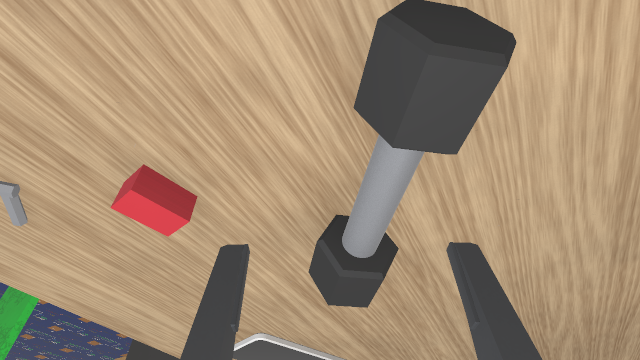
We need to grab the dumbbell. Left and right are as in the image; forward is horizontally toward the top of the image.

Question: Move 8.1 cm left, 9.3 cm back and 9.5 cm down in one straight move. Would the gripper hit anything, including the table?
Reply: Yes.

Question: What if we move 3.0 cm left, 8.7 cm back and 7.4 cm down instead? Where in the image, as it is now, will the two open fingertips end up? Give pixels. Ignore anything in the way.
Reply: (236, 227) and (336, 226)

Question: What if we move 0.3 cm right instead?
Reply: (257, 247) and (455, 245)

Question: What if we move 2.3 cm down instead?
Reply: (257, 194) and (431, 193)

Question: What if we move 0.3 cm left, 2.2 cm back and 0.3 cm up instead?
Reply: (248, 289) and (425, 287)
